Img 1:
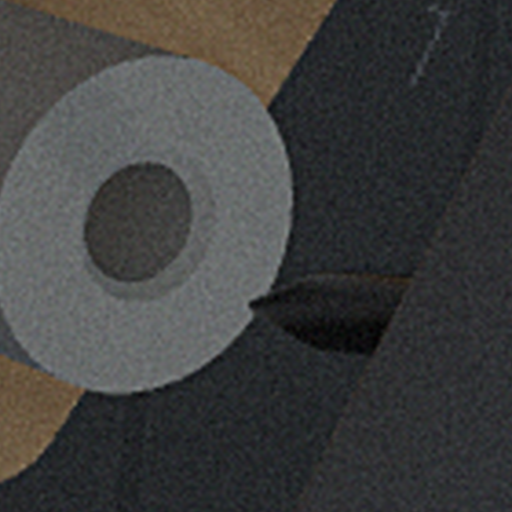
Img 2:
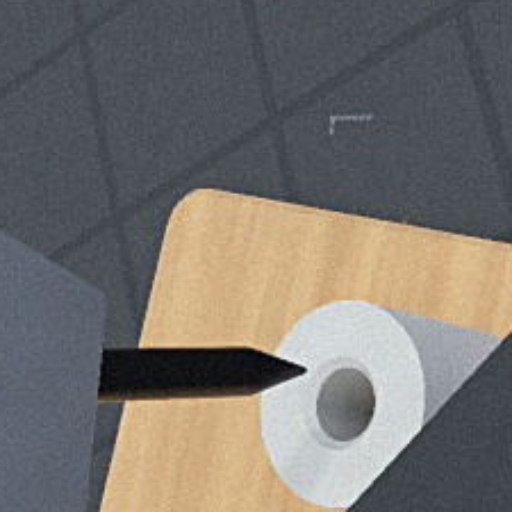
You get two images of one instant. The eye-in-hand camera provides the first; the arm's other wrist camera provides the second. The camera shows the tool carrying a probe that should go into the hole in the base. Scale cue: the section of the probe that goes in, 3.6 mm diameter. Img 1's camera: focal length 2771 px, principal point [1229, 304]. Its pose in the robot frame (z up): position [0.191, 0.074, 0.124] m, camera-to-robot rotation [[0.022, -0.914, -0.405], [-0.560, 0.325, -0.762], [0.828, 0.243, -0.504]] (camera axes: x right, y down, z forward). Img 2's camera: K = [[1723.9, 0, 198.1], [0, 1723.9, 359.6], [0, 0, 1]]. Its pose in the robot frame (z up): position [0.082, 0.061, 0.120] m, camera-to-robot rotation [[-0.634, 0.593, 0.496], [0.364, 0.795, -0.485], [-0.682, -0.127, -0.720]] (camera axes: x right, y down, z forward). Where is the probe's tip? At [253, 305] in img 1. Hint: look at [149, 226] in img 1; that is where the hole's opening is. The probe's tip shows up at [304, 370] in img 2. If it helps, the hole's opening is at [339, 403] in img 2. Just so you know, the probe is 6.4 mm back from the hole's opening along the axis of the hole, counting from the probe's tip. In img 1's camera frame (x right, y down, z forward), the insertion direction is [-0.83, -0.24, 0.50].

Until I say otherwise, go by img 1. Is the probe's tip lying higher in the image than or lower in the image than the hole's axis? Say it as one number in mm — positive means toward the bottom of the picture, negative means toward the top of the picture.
+1.7
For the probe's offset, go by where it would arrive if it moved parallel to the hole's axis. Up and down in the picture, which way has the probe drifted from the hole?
Down
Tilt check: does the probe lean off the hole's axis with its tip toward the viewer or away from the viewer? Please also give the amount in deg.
Away, 8.0 degrees
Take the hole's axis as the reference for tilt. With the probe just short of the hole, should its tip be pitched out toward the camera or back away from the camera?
Out toward the camera
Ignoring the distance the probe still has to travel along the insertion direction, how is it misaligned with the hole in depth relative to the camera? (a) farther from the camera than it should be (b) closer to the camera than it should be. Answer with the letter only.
a
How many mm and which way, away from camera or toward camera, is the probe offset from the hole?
1.7 mm away from the camera.
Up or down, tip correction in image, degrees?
Up 9.6°
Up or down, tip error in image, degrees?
Down 9.6°
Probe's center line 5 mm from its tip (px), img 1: [321, 310]
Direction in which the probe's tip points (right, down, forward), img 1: [-0.81, -0.05, 0.59]
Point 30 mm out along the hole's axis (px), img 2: [43, 351]
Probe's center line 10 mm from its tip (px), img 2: [194, 372]
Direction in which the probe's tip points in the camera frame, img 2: [0.80, -0.02, 0.60]
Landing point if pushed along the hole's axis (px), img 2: [358, 380]
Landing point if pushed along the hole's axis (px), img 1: [163, 271]
